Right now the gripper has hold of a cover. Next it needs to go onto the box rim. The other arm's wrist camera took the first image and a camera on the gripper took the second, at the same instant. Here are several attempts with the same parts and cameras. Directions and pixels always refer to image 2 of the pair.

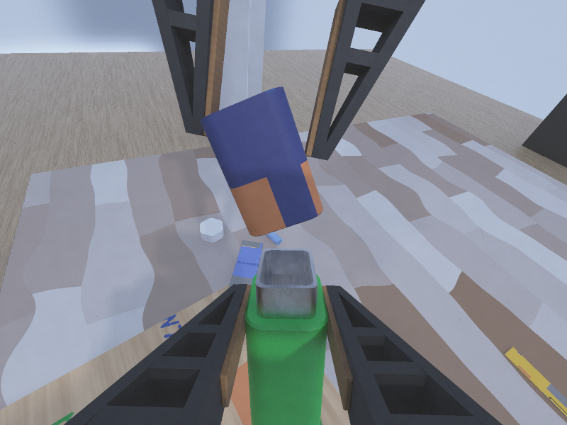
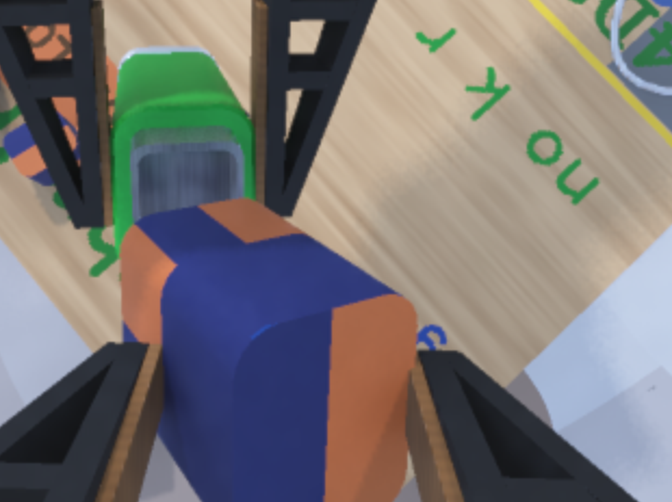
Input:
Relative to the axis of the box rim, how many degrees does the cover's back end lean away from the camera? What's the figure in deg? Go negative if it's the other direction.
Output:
4

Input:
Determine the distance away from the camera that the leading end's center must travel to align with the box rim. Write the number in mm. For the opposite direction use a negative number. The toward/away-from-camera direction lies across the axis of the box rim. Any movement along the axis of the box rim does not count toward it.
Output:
-5.5

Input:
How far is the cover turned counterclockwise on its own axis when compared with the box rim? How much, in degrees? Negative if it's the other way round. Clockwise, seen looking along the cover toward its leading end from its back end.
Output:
-1

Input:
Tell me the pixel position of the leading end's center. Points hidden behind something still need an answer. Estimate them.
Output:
[197, 298]

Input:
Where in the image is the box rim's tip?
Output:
[189, 214]

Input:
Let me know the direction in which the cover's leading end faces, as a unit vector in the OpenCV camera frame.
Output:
[-0.49, -0.24, 0.84]

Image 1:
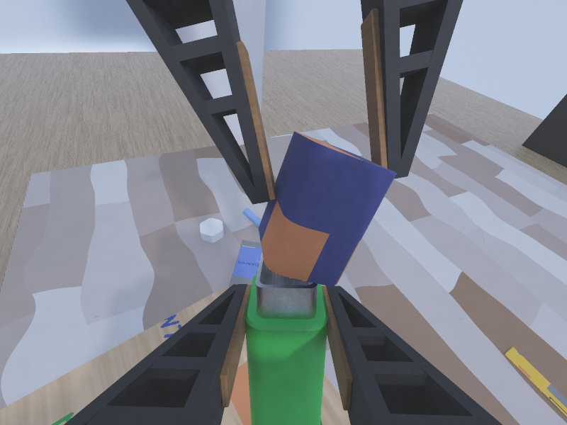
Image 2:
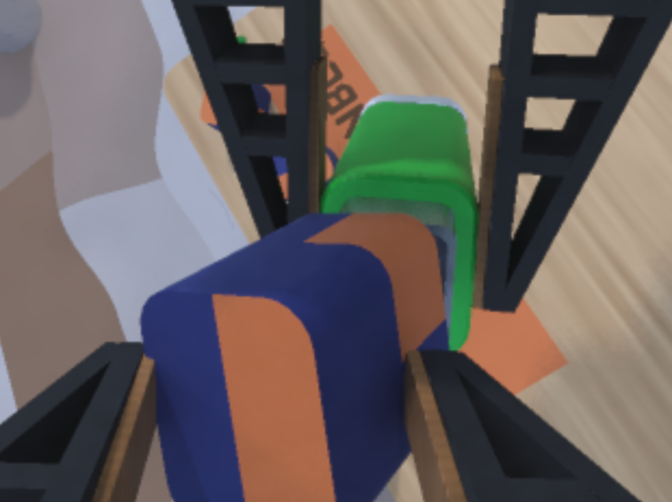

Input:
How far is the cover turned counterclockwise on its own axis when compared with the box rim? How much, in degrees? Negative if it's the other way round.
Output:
11

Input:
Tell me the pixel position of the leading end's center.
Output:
[370, 309]

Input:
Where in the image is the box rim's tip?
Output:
[390, 297]

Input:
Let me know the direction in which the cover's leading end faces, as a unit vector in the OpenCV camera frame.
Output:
[0.55, -0.18, 0.82]
